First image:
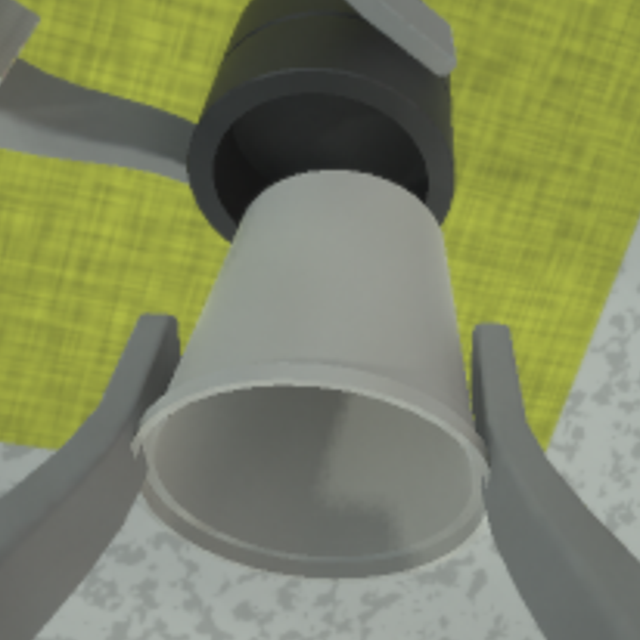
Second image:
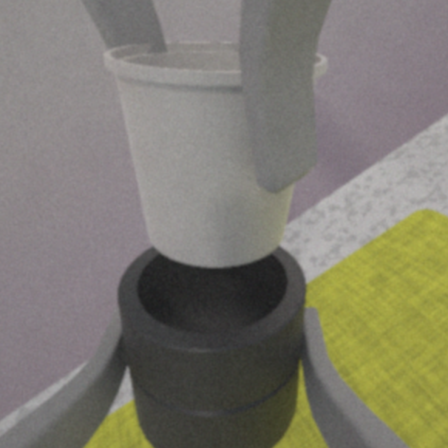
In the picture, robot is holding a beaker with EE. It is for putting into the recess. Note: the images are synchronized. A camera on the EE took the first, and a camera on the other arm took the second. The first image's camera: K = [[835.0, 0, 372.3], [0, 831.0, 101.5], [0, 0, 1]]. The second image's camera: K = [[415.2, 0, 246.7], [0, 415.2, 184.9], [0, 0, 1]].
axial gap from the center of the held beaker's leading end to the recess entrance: 9.7 mm
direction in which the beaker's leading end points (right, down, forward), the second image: [-0.03, 0.91, 0.42]
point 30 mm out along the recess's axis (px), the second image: (208, 155)
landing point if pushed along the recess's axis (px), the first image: (346, 206)
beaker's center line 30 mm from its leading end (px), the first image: (319, 424)
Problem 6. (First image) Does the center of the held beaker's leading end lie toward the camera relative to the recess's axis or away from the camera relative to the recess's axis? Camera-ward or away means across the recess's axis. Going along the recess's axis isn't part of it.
away
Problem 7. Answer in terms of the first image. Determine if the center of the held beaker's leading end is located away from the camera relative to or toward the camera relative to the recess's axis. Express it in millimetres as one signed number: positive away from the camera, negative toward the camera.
4.1
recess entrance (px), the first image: (320, 183)
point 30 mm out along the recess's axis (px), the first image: (296, 330)
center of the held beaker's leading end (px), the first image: (341, 248)
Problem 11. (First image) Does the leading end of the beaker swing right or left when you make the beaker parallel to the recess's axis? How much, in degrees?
0°
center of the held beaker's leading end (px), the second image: (217, 227)
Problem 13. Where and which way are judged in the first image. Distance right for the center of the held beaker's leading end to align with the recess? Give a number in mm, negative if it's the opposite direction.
-4.7
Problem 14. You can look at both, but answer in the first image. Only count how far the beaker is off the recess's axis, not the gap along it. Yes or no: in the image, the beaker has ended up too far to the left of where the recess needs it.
No
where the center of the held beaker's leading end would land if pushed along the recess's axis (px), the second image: (218, 261)
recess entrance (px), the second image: (213, 277)
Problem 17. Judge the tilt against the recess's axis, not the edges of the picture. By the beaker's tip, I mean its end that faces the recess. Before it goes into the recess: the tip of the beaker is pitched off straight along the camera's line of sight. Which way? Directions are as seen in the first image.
Toward the lens
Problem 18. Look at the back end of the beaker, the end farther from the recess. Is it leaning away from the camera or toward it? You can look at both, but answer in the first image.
Away
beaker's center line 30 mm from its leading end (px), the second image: (217, 98)
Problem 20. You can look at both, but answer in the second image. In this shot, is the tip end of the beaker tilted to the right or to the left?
It's tilted to the left.
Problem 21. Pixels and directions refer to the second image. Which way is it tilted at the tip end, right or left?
left
